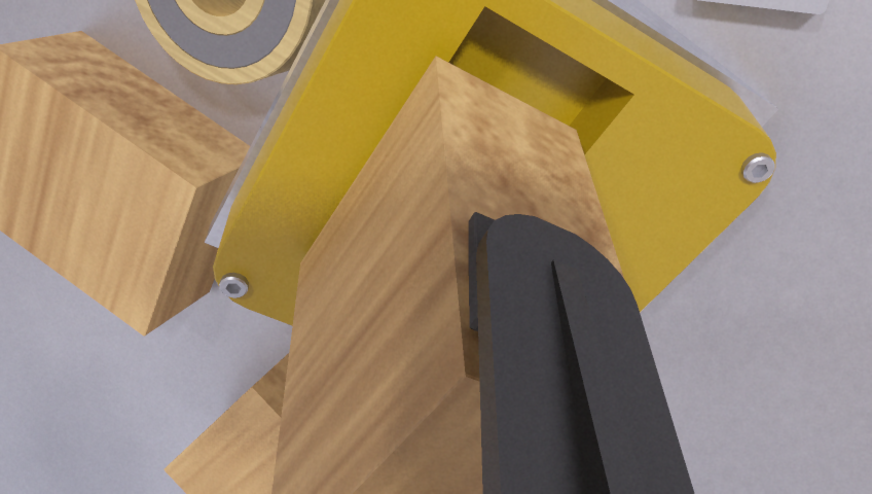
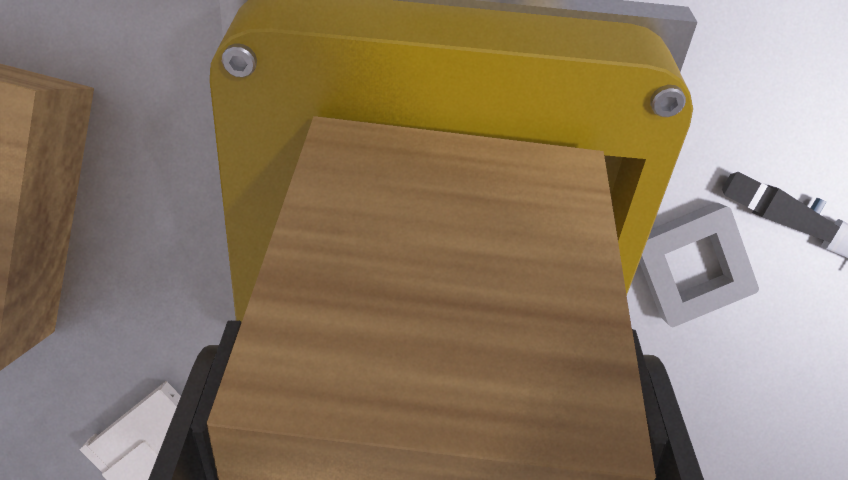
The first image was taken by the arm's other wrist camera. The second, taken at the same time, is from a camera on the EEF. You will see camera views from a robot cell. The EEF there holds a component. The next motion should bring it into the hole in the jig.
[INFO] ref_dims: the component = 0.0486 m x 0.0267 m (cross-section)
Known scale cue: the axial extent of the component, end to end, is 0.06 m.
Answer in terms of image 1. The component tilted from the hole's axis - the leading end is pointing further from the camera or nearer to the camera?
nearer
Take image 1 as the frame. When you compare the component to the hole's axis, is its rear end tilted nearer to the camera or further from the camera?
further
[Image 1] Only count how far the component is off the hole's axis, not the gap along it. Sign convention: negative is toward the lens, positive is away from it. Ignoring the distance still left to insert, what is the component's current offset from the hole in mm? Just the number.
4
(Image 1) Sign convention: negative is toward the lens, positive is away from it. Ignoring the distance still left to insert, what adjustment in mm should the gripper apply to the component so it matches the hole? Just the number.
-4
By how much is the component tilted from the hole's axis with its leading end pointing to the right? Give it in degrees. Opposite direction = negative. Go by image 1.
0
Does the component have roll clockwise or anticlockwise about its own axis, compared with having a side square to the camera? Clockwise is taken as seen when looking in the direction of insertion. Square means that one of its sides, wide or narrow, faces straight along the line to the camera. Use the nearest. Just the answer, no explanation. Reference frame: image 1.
clockwise
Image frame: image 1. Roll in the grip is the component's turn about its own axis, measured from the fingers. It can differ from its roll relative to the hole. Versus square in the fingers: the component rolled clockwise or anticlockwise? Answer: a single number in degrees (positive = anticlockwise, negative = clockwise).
-5
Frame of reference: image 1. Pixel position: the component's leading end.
(429, 200)
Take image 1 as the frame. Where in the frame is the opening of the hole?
(474, 172)
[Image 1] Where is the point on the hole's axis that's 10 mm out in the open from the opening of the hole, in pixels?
(478, 205)
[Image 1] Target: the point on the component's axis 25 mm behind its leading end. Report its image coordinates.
(435, 304)
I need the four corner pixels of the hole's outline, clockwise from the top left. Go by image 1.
(484, 6), (634, 94), (466, 298), (333, 240)
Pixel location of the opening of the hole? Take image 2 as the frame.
(488, 211)
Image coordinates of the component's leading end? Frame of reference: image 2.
(449, 194)
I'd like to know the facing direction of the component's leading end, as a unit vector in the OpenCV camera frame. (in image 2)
[0.08, -0.67, 0.73]
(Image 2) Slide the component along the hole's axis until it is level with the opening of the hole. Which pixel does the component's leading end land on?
(449, 188)
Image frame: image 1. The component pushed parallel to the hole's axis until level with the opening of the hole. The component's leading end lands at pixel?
(429, 193)
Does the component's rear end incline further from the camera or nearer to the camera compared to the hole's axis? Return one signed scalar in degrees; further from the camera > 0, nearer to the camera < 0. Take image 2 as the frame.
2
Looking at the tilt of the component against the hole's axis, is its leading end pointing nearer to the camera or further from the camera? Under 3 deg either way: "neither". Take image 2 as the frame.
neither
